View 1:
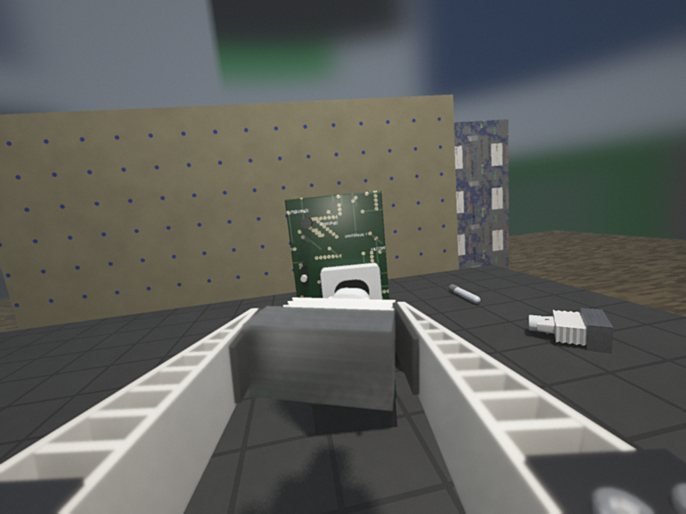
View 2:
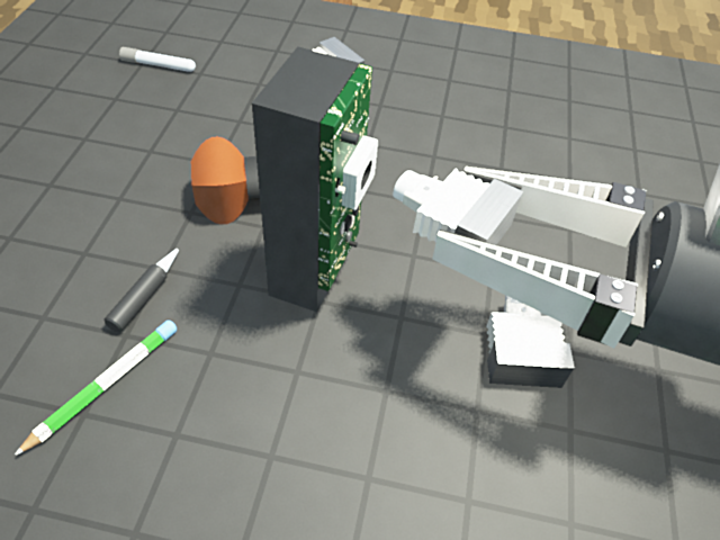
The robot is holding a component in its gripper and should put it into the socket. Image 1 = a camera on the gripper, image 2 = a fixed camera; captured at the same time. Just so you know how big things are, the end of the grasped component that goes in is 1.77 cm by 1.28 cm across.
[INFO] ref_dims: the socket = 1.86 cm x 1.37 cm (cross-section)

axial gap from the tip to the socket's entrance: 20 mm
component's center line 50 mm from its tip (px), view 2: (487, 225)
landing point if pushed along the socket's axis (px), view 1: (350, 289)
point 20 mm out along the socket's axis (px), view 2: (402, 185)
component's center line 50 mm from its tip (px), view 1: (322, 353)
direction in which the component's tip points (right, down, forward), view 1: [0.21, -0.18, 0.96]
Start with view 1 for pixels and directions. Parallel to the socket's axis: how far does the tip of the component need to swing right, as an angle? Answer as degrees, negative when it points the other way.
-13
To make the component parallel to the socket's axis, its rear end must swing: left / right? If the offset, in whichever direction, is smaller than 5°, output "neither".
right
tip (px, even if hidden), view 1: (351, 301)
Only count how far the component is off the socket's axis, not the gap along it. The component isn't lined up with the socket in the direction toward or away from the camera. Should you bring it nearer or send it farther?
Farther
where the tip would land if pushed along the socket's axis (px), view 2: (366, 173)
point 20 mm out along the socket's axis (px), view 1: (353, 304)
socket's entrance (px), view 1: (352, 292)
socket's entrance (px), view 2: (366, 174)
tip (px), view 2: (401, 184)
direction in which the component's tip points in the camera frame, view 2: [-0.83, -0.45, 0.31]
